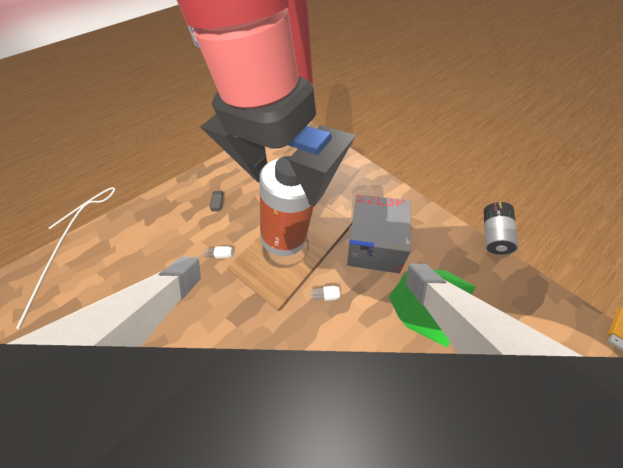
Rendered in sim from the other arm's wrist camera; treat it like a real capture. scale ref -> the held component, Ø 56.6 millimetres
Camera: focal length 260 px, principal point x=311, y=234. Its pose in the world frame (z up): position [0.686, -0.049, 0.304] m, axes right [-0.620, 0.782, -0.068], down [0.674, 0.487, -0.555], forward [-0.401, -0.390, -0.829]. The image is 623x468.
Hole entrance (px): x=285, y=246
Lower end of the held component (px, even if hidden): x=283, y=237
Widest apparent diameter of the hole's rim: 45 px
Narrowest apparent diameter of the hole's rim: 38 px
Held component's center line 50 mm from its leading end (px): x=286, y=211
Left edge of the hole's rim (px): x=263, y=253
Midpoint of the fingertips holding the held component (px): x=288, y=189
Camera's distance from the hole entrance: 34.2 cm
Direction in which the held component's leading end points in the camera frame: [-0.15, 0.59, 0.80]
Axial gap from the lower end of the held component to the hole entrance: 17.4 mm
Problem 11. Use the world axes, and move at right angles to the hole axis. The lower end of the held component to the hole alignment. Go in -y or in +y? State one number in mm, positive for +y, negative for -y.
1.4
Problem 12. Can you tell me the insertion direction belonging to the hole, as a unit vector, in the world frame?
[0.00, 0.00, -1.00]
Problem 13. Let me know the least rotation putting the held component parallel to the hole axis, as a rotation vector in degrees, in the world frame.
[8, 10, 0]
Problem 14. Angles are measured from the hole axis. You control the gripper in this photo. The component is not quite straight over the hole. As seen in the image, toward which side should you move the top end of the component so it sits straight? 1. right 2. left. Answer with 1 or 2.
2
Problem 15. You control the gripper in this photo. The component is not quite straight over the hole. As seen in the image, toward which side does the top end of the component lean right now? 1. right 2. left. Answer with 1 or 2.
1
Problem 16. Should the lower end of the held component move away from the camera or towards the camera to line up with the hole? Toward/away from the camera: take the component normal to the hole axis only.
Towards
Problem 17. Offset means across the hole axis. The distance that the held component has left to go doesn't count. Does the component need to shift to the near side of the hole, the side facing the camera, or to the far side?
near
